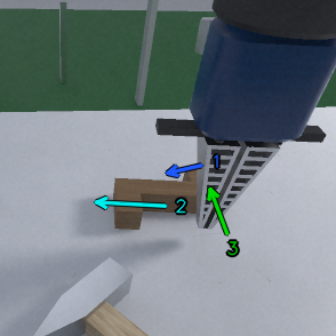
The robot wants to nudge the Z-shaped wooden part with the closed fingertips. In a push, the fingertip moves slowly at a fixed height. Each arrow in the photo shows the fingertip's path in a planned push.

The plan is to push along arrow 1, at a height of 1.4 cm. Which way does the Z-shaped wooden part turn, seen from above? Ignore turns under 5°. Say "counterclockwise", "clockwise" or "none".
none
